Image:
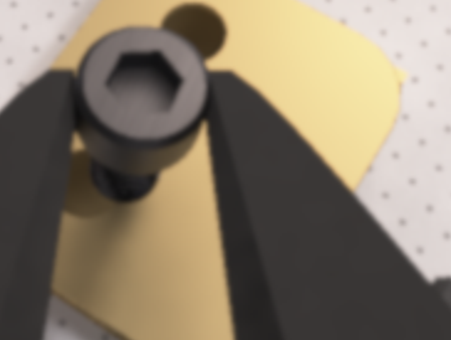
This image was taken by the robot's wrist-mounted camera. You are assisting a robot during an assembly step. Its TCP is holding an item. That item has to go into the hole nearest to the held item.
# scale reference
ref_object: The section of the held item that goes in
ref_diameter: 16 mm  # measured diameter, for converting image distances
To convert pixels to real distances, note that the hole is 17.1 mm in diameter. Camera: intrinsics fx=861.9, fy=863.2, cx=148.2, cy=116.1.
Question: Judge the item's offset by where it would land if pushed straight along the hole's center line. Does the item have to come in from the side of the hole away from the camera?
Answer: No

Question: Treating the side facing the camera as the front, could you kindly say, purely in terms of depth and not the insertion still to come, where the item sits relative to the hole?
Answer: In front of it

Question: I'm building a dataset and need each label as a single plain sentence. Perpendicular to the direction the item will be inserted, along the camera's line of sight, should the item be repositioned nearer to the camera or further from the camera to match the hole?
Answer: It should be repositioned further from the camera.

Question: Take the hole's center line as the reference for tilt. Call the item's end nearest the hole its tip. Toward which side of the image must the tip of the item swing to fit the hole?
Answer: Right

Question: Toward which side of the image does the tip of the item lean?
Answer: Left

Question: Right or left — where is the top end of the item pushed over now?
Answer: It is pushed over to the right.

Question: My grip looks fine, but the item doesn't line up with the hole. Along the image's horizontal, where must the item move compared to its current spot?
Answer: To the left of it.

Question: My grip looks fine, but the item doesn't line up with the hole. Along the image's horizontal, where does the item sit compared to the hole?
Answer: To the right of it.

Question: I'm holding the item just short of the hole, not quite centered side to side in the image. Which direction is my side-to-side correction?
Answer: Leftward.
